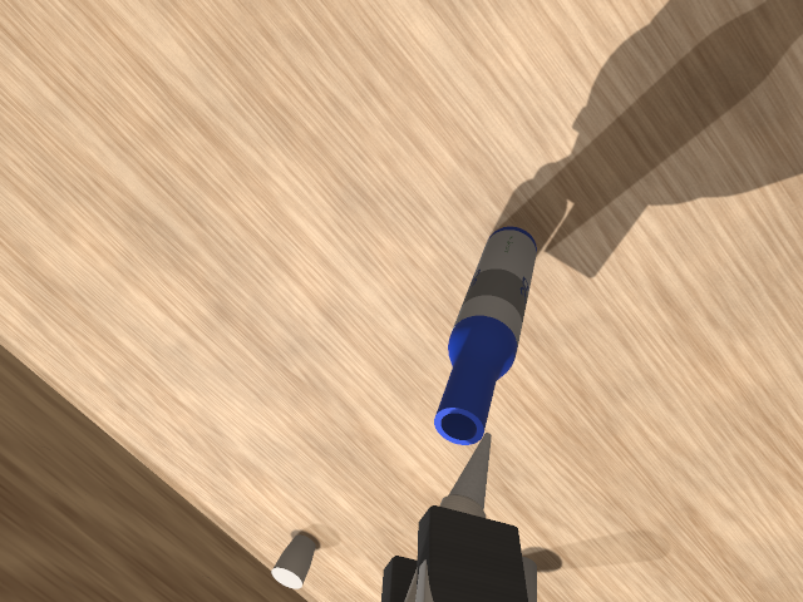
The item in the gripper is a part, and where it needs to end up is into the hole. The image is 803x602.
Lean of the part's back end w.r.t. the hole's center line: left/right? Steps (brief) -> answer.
Tip at [488, 435]
20 mm back along its center line: [467, 499]
If it were straight, that would be at [474, 495]
The difference has a component of 6.1 px left
At about 4.23 px/mm, that's 6.1 / 4.23 = 1.4 mm
Its back end leans asin(1.4 / 20) = 4° that way, so its tip points right
=> Left

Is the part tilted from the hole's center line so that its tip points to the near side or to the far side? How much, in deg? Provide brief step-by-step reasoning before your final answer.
If it were straight, the part would be seen about 47° from end-on
It's seen about 54° from end-on
Its back end leans 54 - 47 = 7° to the far side, so its tip points to the near side
=> Near side, 7°

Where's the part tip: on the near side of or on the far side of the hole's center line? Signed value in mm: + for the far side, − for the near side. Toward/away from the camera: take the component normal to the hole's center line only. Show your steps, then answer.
Tip at [488, 435], hole at [458, 426]
Gap along the axis ≈ 4.1 mm
Pushed straight in, it lands at [490, 424]
Its miss has a component of 11.8 px to the near side
Scale that way ≈ 2.47 px/mm
Offset = 11.8 / 2.47 = 4.8 mm
=> -4.8

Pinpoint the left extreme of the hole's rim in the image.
[440, 421]

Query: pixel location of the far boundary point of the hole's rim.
[455, 439]

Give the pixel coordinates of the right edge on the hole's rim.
[476, 432]
